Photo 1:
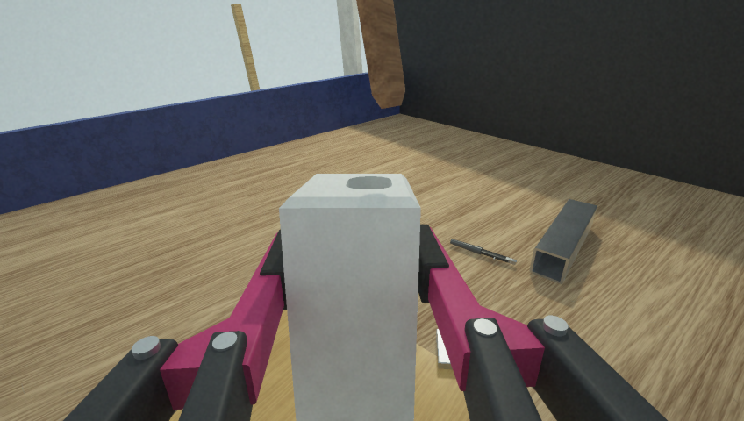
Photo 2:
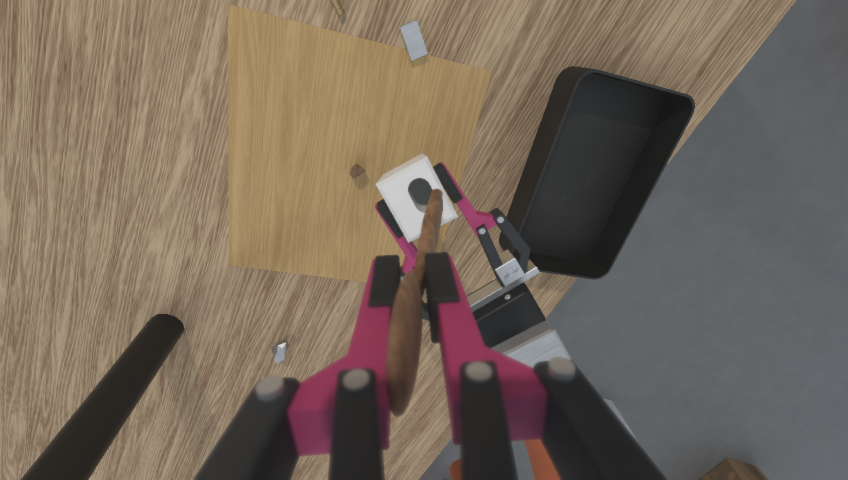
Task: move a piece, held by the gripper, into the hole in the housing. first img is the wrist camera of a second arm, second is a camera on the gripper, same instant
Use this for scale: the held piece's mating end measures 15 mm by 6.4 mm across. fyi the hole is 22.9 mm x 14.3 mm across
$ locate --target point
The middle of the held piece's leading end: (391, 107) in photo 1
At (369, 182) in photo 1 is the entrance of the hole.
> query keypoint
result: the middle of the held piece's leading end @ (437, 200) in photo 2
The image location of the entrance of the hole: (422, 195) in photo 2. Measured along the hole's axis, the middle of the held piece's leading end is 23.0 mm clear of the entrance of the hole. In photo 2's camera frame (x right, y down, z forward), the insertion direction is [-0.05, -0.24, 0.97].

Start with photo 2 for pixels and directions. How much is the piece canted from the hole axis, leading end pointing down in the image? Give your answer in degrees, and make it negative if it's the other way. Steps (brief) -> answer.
Leading end at (437, 200)
50 mm back along its center line: (431, 227)
If it were straight, that would be at (446, 216)
The difference has a component of 11.6 px down in the image
At about 2.23 px/mm, that's 11.6 / 2.23 = 5.2 mm
Its tail end leans asin(5.2 / 50) = 6° that way, so its leading end points up in the image
=> -6

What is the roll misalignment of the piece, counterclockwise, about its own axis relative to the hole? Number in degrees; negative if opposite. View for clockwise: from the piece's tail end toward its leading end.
-26
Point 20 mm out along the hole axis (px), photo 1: (368, 117)
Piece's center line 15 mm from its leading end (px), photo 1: (383, 52)
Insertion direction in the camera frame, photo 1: [0.01, 0.97, 0.25]
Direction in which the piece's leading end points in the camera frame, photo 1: [0.17, 0.95, 0.28]
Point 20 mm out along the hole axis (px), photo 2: (424, 200)
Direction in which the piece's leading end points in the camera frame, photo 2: [0.09, -0.34, 0.94]
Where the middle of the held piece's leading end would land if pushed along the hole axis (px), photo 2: (434, 194)
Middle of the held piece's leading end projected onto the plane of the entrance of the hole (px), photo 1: (390, 183)

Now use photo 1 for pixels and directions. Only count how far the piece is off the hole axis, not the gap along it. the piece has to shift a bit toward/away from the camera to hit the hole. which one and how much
away, 2.9 mm

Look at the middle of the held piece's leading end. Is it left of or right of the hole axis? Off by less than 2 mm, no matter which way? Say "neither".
Right
